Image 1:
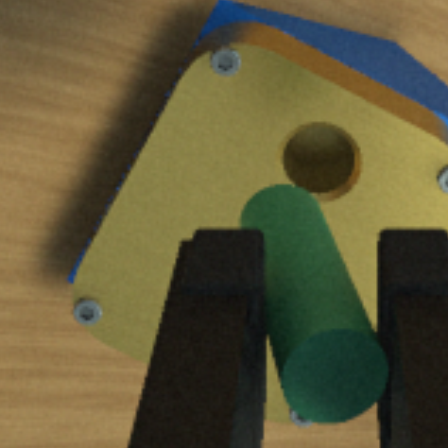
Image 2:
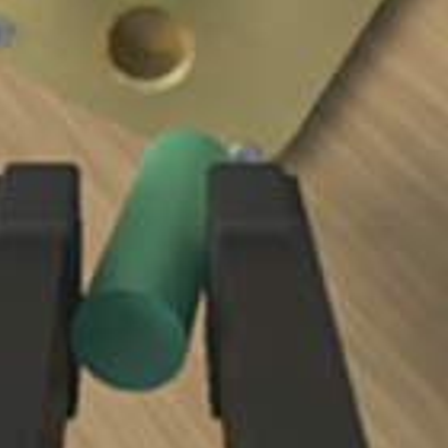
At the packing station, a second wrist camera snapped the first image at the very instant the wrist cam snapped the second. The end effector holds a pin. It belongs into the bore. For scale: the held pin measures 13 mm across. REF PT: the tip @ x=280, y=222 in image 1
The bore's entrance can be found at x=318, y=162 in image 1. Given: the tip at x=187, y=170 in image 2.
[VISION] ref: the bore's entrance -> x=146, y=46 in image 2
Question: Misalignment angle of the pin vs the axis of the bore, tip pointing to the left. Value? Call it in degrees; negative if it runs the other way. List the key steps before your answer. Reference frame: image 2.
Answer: Tip at x=187, y=170
30 mm back along its center line: x=149, y=280
If it were straight, that would be at x=196, y=282
The difference has a component of 46.4 px to the left
At about 8.48 px/mm, that's 46.4 / 8.48 = 5.5 mm
Its rear end leans asin(5.5 / 30) = 11° that way, so its tip points to the right
=> -11
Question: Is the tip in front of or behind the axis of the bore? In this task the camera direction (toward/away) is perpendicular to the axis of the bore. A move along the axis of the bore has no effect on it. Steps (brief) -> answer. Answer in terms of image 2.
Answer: Image 2: tip at x=187, y=170, bore at x=146, y=46
Image 1: tip at x=280, y=222, bore at x=318, y=162
Let g be the gap along the axis, d the offset away from image 2's camera, and s the offset to the right in image 2
s ≈ 5.5 mm
In image 2 it looks 17.5 mm out along the axis: 0.35 g + 0.94 d - 0.03 s = 17.5
In image 1 it looks 9.2 mm out along the axis: 0.38 g - 0.92 d + 0.05 s = 9.2
Solving: g = 36.3 mm, d = 5.3 mm
=> behind
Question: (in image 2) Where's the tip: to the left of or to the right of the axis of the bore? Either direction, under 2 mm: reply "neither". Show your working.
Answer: Tip at x=187, y=170, bore at x=146, y=46
Gap along the axis ≈ 36.4 mm
Pushed straight in, it lands at x=180, y=75
Its miss has a component of 32.7 px to the right
Scale that way ≈ 5.98 px/mm
Offset = 32.7 / 5.98 = 5.5 mm
=> right
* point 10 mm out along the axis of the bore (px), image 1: x=318, y=184
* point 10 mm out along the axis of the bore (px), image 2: x=146, y=68
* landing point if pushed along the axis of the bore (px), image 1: x=287, y=137
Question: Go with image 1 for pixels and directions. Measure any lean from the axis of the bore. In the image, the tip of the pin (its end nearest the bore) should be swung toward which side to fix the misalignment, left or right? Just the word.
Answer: right
